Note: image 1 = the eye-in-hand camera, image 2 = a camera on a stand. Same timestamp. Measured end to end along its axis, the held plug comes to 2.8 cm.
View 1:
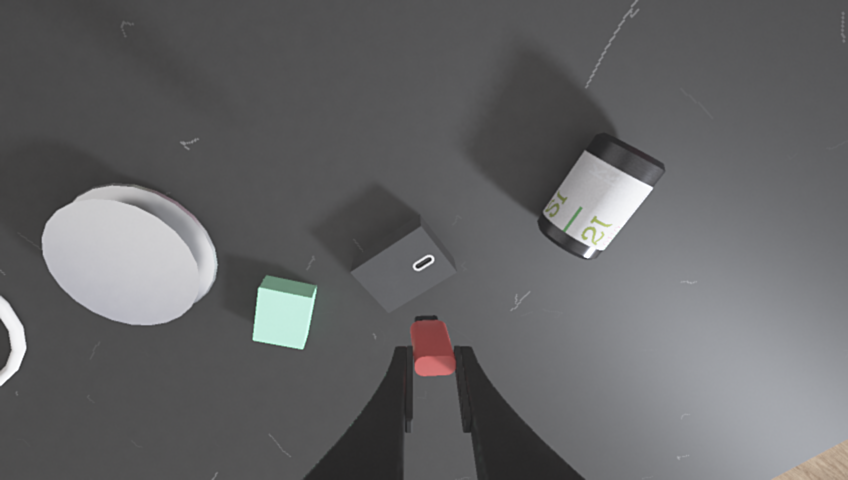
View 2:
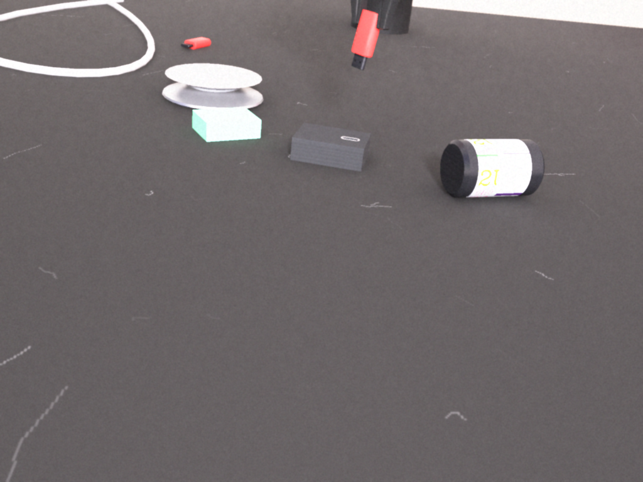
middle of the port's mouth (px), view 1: (423, 262)
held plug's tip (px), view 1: (426, 318)
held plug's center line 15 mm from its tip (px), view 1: (430, 341)
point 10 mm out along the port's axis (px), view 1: (424, 275)
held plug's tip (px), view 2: (357, 68)
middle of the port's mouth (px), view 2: (350, 138)
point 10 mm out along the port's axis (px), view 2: (352, 120)
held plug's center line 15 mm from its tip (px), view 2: (365, 38)
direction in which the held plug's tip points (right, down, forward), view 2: [-0.26, 0.90, 0.35]
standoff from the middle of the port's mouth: 37.7 mm
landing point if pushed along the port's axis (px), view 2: (348, 138)
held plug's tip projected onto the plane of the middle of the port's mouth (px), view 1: (421, 263)
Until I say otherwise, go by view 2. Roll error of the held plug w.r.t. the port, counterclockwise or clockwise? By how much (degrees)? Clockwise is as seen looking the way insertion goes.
35 degrees clockwise
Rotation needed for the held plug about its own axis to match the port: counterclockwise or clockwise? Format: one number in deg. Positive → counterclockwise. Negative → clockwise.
35
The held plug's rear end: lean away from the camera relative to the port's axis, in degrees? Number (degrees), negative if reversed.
6
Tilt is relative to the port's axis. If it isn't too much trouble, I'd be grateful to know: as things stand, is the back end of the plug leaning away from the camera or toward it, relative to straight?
Away
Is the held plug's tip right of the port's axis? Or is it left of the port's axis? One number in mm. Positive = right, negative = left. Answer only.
-0.9
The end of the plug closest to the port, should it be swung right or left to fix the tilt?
It should be swung right.
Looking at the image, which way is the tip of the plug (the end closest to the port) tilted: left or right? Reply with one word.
left
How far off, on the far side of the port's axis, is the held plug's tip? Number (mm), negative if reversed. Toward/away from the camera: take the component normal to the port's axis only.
0.5
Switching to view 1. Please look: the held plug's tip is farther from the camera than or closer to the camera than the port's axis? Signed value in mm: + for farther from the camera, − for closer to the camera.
0.2
